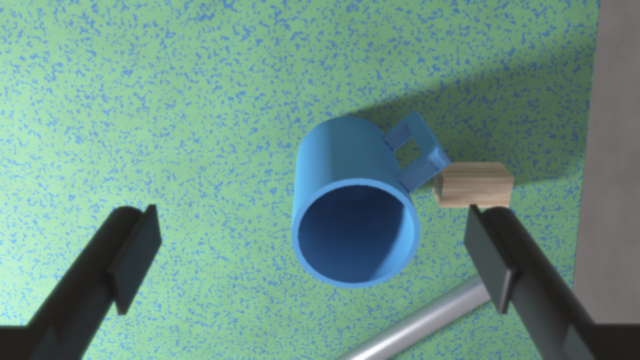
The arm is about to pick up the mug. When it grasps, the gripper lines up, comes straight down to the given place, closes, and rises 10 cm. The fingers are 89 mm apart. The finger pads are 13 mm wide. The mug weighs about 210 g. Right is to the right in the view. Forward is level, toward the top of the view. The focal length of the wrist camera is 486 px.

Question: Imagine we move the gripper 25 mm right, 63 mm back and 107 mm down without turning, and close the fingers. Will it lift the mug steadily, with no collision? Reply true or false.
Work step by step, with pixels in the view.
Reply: Open fingertips: (277, 221) and (440, 221)
Their height above the table: 92 mm
Way in: clear.
The fingers overlap it by 6 mm from their tips.
Width at the pads: 69 mm
Once gripped, the pads press on it head-on.
Weight: about 210 g
Center of mass: (357, 183), 6 mm horizontally from the middle of where it's gripped
The pads can hold that.
Answer: true

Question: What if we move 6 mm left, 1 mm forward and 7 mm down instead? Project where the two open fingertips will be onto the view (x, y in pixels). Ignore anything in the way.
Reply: (147, 207) and (441, 207)
